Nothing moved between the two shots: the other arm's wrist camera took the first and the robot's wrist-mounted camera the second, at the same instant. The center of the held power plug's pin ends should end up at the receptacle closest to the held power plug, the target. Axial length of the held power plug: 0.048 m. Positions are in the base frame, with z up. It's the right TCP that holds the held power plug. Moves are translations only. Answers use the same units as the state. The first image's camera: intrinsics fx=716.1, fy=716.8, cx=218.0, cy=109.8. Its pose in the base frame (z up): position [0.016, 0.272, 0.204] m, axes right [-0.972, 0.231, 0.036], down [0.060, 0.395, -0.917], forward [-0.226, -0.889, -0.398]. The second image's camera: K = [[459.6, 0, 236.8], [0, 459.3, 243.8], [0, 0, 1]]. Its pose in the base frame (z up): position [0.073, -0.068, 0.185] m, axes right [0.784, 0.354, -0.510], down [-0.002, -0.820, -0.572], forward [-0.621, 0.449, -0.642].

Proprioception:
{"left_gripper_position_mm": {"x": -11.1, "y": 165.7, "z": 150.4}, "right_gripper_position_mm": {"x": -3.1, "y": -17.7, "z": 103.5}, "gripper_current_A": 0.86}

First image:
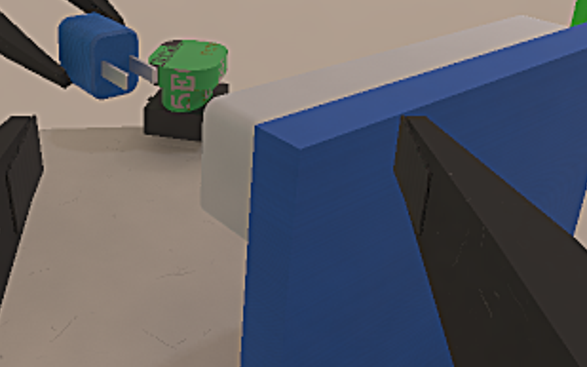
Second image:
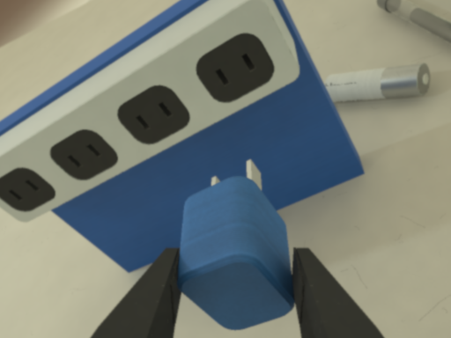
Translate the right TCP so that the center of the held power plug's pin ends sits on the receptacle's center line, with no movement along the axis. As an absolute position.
{"x": -3.1, "y": -17.7, "z": 103.0}

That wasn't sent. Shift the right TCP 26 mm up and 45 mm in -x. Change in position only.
{"x": -45.0, "y": 0.0, "z": 26.0}
